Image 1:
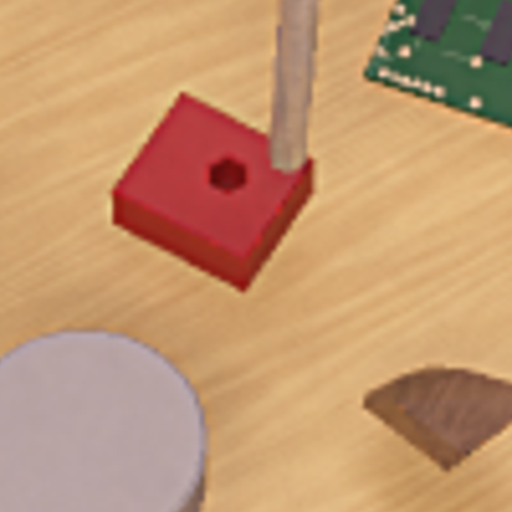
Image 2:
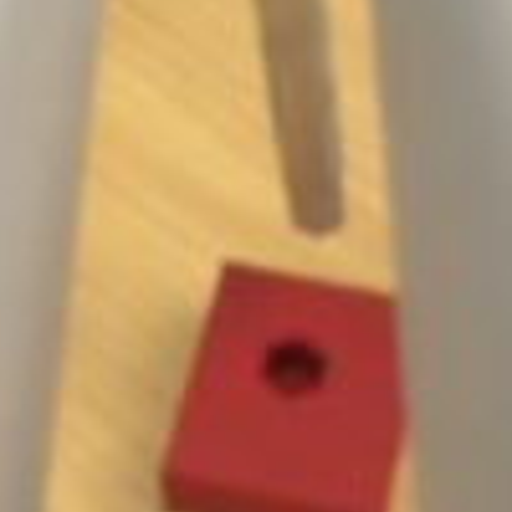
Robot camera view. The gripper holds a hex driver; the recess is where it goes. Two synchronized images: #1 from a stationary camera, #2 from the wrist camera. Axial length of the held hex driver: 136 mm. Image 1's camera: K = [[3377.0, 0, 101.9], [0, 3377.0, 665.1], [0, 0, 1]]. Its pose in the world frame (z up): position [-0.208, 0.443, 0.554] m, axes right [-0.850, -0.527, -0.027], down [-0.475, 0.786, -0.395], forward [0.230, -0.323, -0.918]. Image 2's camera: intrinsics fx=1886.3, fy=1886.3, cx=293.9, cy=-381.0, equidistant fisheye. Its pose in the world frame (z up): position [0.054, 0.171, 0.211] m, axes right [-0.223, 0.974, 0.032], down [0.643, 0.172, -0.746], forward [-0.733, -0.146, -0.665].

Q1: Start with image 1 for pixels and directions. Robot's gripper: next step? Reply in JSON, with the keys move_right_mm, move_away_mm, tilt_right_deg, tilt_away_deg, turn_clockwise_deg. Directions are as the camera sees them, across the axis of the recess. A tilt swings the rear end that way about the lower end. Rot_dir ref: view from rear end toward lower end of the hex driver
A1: {"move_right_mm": -10.7, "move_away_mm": 5.6, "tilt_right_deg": -2, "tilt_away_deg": -6, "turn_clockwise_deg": 13}
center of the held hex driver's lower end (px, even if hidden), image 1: [286, 158]
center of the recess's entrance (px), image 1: [227, 173]
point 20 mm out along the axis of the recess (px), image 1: [228, 114]
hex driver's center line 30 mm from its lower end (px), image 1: [295, 51]
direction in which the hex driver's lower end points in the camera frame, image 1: [-0.01, 0.49, 0.87]
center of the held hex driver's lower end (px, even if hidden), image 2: [318, 215]
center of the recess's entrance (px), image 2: [292, 365]
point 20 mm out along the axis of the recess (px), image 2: [298, 284]
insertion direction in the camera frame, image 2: [-0.03, 0.75, 0.66]
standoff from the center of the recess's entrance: 15 mm
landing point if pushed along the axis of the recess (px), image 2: [313, 276]
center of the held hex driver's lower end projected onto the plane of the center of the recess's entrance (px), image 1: [284, 200]

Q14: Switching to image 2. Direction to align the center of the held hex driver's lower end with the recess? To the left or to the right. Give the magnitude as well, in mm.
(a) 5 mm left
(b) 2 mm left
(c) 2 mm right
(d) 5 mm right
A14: b

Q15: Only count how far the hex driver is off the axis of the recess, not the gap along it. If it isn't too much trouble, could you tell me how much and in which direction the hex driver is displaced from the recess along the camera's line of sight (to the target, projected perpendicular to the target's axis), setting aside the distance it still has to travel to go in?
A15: 12 mm away from the camera

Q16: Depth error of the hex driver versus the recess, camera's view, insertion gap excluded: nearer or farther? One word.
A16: farther
